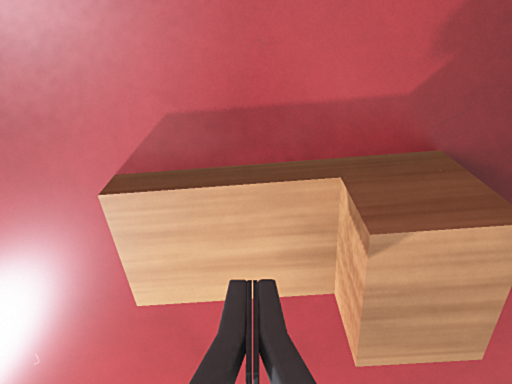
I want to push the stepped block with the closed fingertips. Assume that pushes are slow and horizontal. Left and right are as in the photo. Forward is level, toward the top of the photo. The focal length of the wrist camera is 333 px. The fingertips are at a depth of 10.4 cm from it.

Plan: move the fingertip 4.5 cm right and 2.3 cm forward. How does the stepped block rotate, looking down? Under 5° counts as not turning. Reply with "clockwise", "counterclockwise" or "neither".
clockwise

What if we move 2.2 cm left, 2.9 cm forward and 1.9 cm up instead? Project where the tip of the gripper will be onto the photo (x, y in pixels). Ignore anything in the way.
(153, 259)
